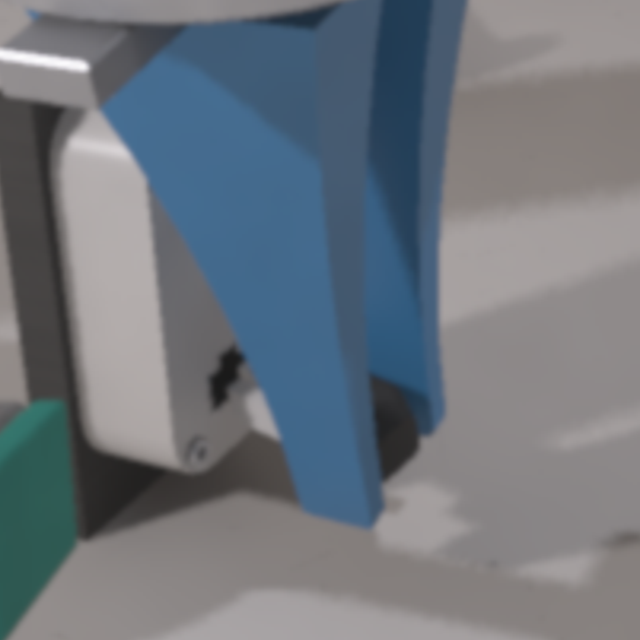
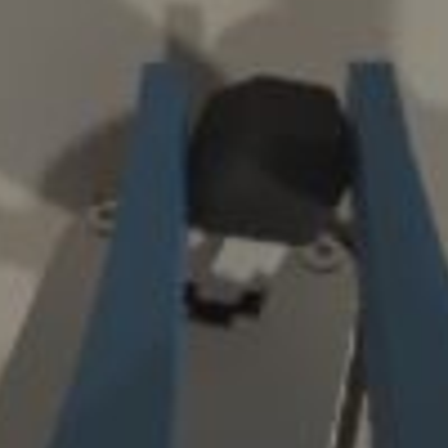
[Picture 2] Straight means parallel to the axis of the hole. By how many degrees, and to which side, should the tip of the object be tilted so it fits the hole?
15° to the right
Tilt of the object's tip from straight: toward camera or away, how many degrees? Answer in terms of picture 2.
Away, 2°
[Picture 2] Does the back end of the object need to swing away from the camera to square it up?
Yes
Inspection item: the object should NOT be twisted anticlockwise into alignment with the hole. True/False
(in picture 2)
True
